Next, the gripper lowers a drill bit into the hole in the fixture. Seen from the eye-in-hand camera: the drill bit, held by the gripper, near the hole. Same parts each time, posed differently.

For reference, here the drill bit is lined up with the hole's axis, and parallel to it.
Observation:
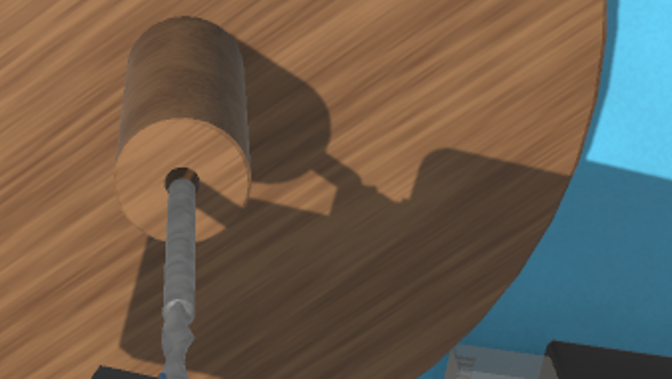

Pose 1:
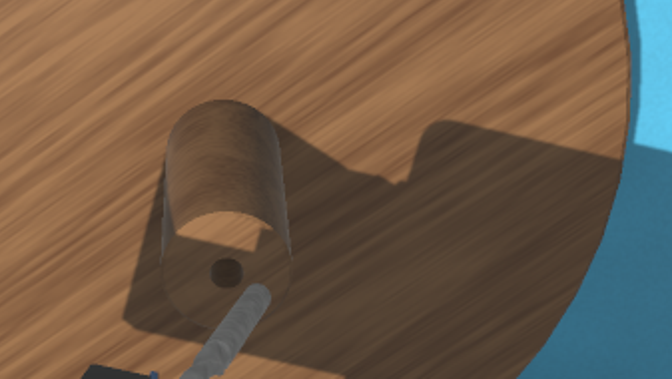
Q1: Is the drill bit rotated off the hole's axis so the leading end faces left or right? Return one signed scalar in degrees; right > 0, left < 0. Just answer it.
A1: 10.5
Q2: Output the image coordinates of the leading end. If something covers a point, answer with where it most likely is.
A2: [257, 296]

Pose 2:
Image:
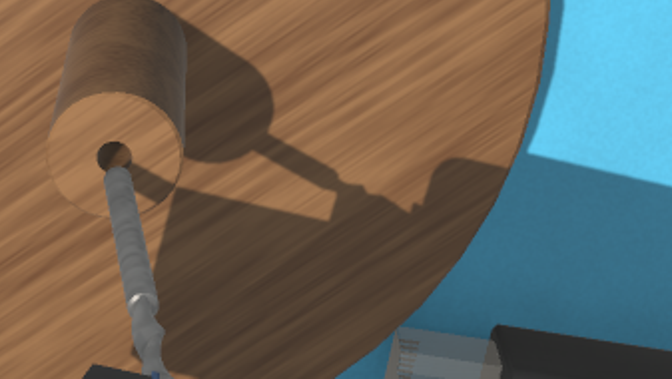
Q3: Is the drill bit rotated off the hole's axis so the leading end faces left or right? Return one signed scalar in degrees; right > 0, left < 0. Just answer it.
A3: -9.0
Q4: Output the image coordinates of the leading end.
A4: [117, 177]

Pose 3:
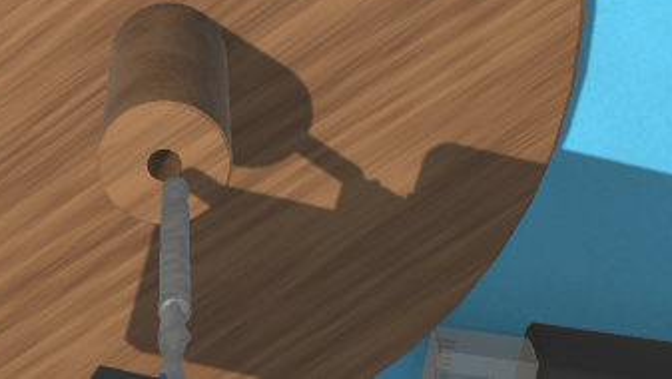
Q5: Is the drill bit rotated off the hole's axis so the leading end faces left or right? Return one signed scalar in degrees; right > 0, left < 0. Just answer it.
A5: -0.6
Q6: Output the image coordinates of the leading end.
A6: [175, 187]

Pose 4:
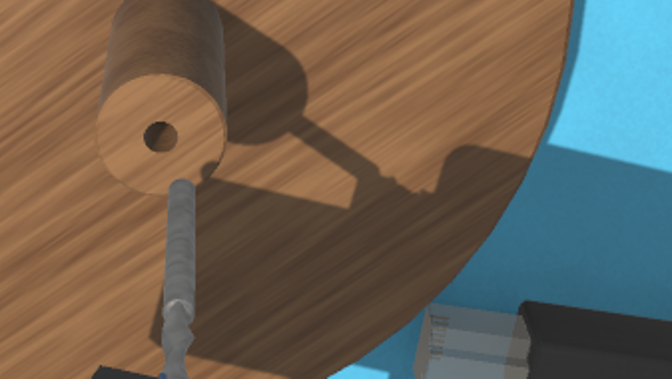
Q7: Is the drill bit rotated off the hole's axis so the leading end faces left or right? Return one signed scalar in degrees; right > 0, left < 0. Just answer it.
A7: 0.0
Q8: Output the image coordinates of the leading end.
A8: [182, 189]

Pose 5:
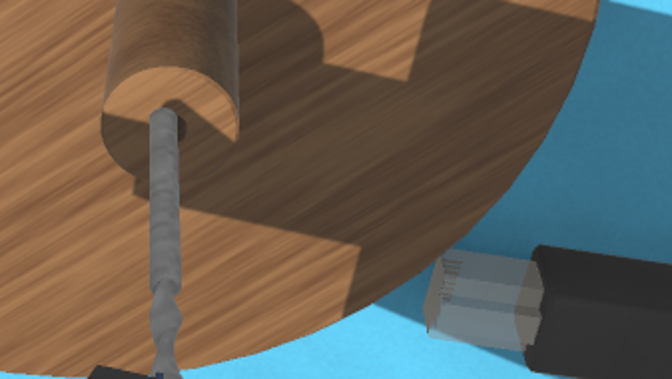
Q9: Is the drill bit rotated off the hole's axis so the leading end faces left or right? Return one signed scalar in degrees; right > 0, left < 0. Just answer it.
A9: -2.9
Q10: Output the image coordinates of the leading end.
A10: [163, 117]

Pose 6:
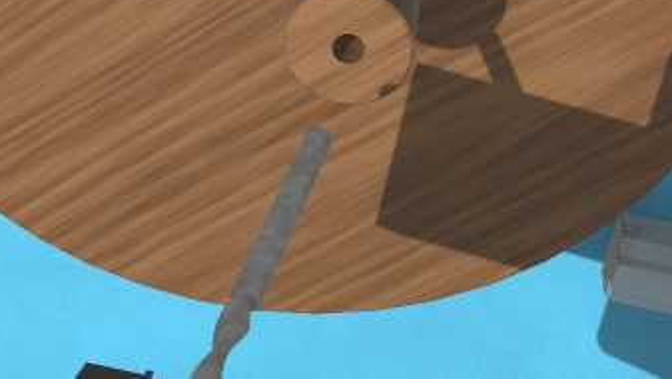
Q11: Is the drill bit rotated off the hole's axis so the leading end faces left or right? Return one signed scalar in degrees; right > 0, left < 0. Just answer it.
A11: 9.7
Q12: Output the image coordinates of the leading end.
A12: [319, 135]

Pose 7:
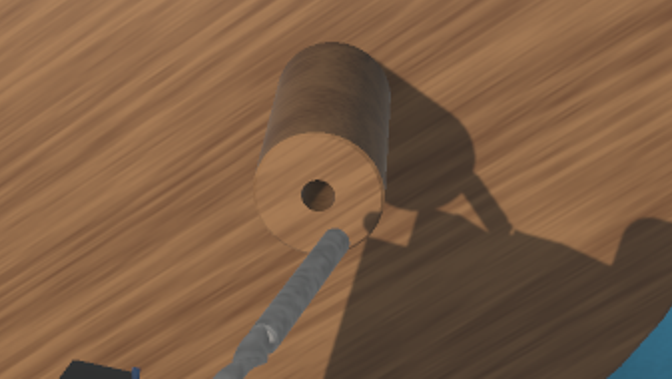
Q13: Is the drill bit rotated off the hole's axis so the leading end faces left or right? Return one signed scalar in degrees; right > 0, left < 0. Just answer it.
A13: 13.5
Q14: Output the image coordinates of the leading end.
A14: [337, 240]
